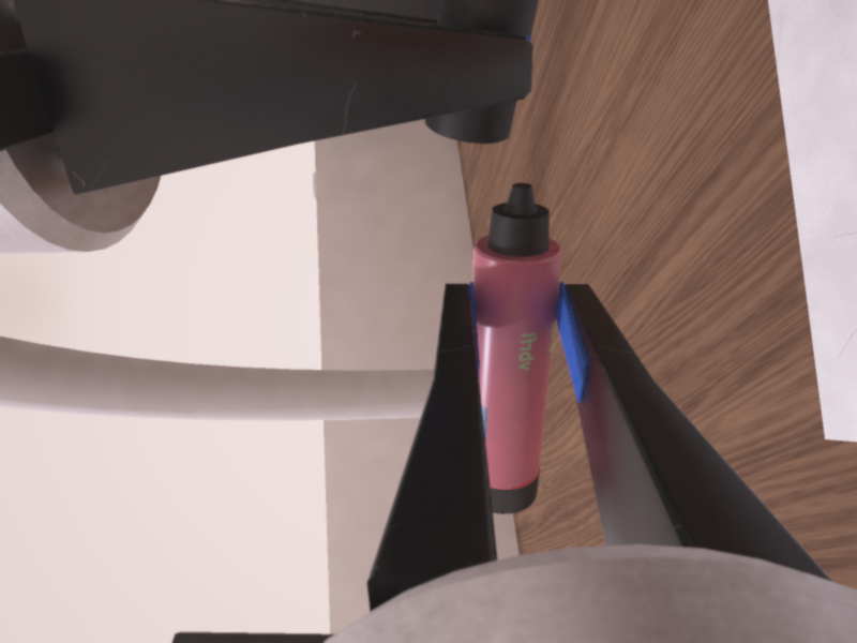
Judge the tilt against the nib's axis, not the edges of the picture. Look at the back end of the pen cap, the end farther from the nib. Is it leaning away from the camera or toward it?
Toward it

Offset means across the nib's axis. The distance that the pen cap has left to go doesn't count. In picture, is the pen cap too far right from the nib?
No

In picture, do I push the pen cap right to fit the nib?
Yes

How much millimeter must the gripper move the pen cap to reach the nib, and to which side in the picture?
13 mm to the right

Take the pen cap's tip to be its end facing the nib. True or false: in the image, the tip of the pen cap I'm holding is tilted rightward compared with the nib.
False
